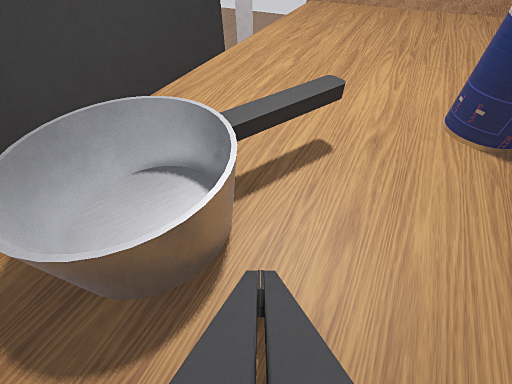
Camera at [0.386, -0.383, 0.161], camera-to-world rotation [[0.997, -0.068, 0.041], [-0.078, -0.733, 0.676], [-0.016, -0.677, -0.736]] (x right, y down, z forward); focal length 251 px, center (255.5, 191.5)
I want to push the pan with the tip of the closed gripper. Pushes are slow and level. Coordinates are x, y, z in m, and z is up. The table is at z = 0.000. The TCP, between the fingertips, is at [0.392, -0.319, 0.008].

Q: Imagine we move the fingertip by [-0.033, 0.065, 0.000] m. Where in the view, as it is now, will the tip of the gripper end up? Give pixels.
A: [211, 204]

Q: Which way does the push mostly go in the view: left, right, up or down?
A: up

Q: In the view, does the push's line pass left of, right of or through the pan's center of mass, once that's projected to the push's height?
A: Right of it

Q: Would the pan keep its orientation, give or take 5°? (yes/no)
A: no

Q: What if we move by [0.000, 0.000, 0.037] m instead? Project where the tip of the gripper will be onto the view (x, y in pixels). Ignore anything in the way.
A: [260, 251]
